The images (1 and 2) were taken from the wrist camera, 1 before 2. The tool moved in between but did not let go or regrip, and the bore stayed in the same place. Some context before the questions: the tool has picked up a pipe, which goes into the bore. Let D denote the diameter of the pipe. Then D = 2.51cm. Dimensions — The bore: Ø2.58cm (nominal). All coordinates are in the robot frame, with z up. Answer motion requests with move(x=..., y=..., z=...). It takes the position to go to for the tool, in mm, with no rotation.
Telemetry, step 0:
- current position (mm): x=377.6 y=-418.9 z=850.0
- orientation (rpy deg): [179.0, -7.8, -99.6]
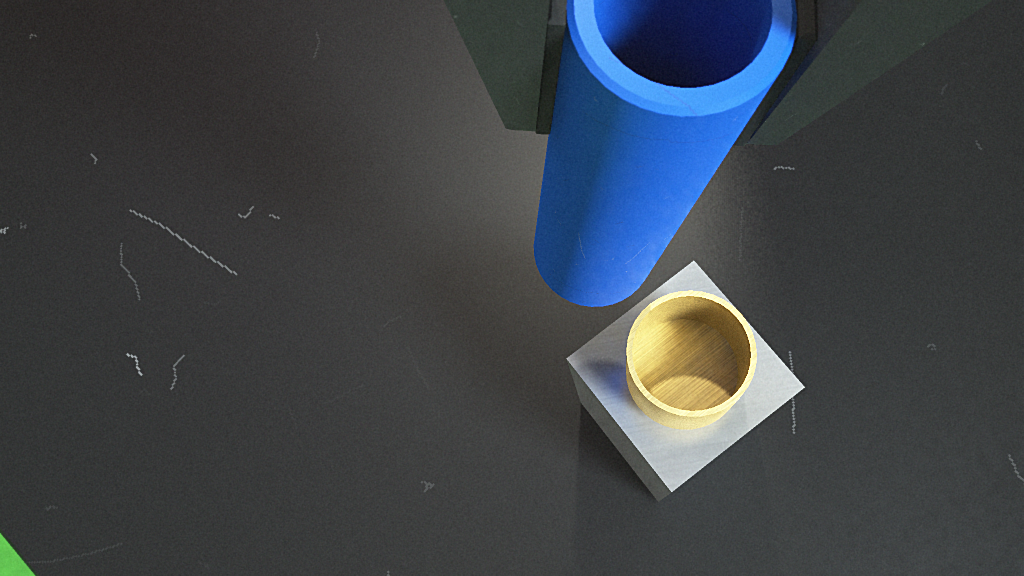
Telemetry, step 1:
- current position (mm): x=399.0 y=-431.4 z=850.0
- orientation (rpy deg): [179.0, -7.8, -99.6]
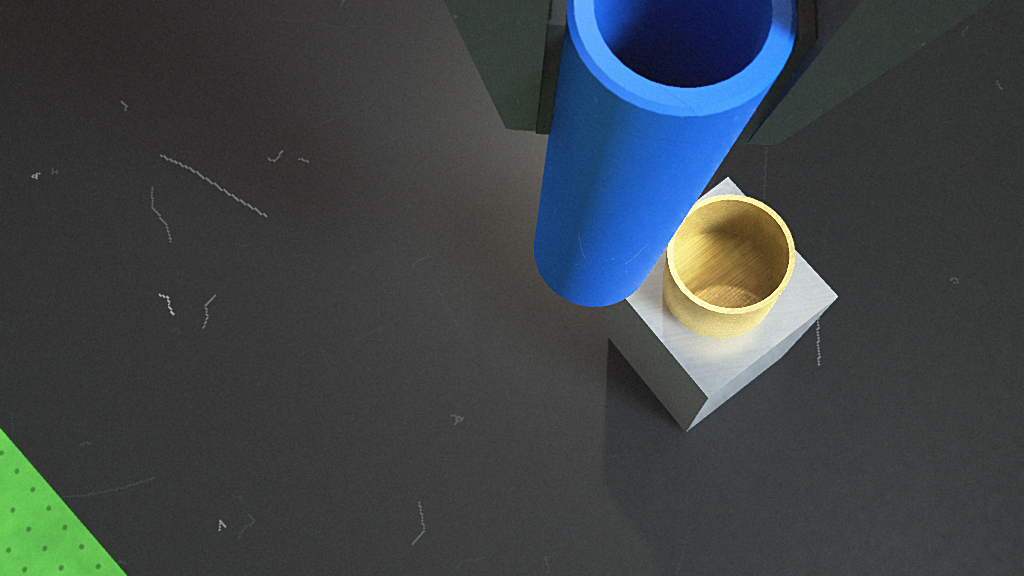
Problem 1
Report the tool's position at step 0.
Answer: x=377.6 y=-418.9 z=850.0
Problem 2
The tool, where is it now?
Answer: x=399.0 y=-431.4 z=850.0
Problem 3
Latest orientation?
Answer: [179.0, -7.8, -99.6]
